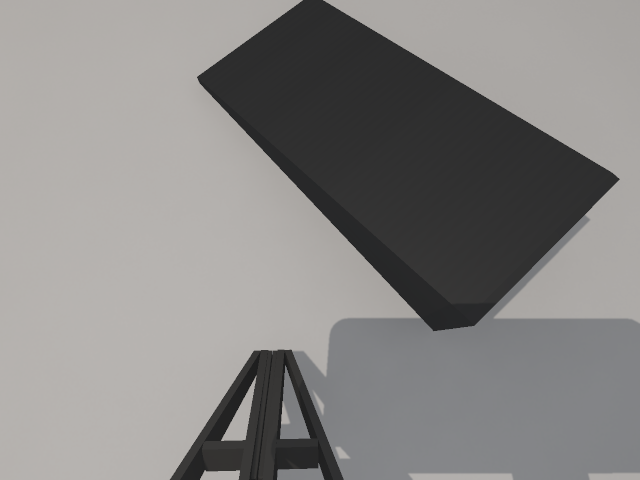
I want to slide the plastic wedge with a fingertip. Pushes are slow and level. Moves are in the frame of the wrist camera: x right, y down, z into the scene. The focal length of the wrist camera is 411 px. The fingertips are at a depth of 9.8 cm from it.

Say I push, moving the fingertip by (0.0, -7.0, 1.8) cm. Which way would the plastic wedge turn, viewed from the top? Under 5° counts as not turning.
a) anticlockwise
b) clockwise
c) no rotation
b

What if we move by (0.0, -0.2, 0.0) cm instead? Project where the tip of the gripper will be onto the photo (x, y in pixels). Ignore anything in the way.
(273, 348)

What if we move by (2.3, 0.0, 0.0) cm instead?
(370, 357)

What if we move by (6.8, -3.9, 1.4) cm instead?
(527, 198)
